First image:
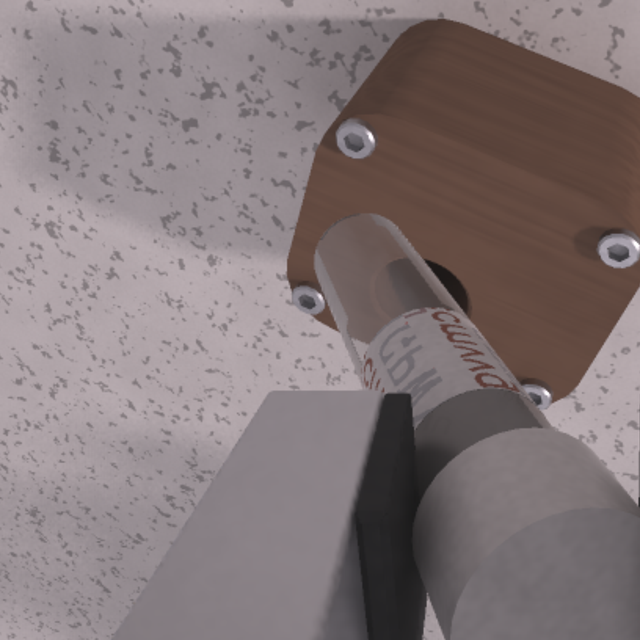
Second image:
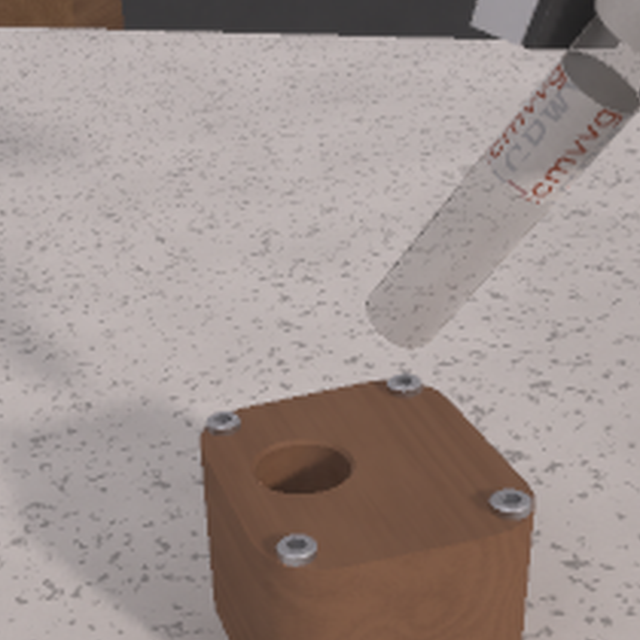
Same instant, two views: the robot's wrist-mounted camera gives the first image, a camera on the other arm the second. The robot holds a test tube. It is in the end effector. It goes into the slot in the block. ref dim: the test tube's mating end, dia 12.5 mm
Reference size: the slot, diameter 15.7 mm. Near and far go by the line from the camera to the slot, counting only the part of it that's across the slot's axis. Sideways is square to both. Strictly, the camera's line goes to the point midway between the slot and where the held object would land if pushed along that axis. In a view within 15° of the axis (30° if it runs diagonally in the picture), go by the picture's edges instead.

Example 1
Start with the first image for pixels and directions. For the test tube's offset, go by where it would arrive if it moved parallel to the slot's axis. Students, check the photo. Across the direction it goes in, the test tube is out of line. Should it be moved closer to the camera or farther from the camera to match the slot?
Farther
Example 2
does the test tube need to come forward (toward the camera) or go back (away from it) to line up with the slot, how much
back, 18.9 mm
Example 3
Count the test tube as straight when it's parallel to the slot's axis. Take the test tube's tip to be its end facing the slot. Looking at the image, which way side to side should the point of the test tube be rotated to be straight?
Right
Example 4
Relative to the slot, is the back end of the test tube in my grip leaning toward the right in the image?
Yes
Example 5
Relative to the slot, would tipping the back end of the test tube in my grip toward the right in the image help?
No
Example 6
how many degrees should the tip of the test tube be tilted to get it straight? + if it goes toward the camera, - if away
+29°
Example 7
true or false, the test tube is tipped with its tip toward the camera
false
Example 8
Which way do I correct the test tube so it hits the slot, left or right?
right
